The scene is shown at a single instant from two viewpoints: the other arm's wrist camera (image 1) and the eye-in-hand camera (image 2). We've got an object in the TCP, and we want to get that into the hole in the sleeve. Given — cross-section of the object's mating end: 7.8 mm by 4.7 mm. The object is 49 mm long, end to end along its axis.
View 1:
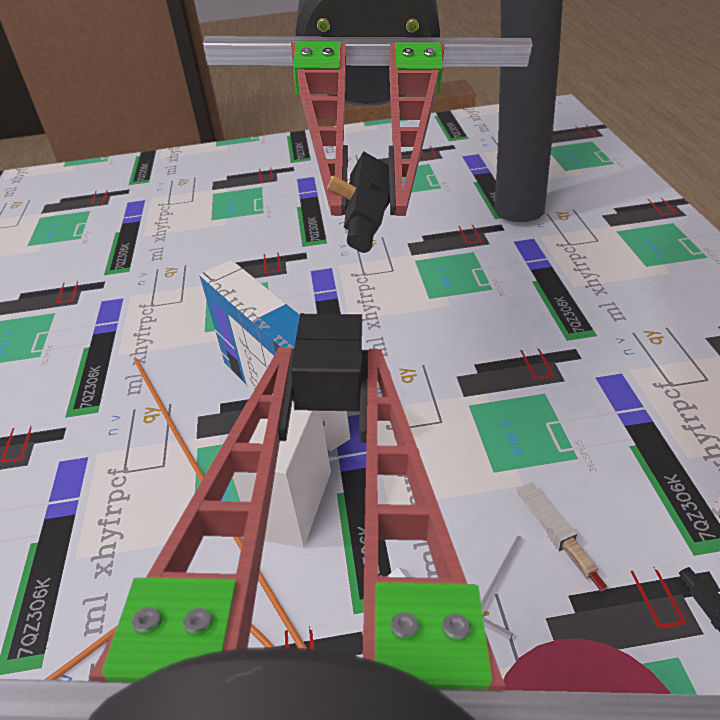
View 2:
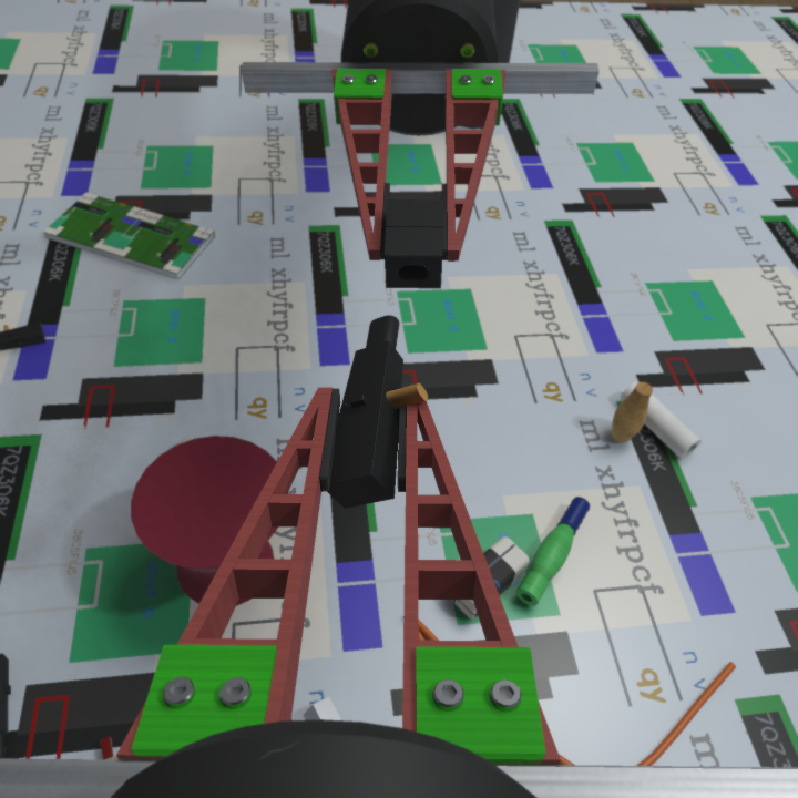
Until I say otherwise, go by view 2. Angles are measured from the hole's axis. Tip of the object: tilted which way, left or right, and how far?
4° to the right

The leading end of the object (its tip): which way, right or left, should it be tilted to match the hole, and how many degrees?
Left, 4°

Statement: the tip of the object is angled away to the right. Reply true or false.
true

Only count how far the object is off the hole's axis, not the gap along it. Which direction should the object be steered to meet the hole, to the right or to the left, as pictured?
It should be steered to the right.

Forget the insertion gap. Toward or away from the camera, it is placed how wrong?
Too much toward the camera

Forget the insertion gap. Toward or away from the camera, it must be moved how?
Away from the camera

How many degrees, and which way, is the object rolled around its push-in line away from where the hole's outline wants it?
28° counterclockwise.

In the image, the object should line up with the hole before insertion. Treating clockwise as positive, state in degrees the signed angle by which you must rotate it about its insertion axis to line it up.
+28°

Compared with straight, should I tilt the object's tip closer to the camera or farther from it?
Closer to the camera.

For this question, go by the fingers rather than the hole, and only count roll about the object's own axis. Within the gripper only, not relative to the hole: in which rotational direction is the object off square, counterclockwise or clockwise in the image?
Counterclockwise

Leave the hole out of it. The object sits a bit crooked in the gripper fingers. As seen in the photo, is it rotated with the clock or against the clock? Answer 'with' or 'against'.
against
